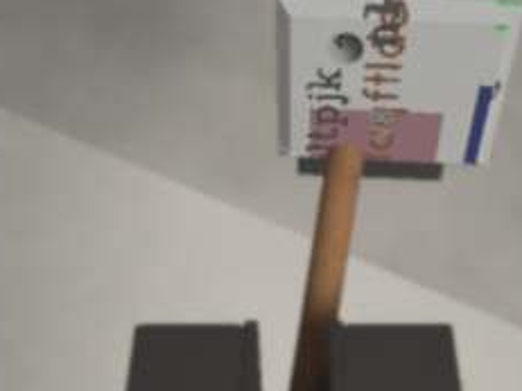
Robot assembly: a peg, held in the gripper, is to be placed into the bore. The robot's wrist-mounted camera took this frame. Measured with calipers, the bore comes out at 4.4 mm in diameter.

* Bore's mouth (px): (345, 48)
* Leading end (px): (345, 151)
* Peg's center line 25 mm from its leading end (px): (309, 380)
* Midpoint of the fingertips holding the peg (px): (293, 382)
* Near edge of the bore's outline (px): (346, 32)
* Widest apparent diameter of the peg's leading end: 37 px
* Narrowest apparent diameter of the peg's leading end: 12 px
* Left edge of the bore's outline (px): (327, 48)
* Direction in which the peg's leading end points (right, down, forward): [0.16, -0.98, 0.14]
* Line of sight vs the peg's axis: 71°
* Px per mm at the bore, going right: 8.4
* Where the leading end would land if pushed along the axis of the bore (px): (349, 56)

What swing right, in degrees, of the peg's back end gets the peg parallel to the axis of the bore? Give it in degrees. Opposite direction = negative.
6

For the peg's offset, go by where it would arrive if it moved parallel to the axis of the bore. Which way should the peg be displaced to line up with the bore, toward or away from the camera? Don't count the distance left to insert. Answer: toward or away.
toward

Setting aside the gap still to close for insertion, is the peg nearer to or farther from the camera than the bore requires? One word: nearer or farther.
farther

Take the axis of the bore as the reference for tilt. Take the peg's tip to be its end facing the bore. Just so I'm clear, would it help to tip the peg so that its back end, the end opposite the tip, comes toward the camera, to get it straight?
Yes

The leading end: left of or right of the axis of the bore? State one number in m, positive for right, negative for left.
0.0005
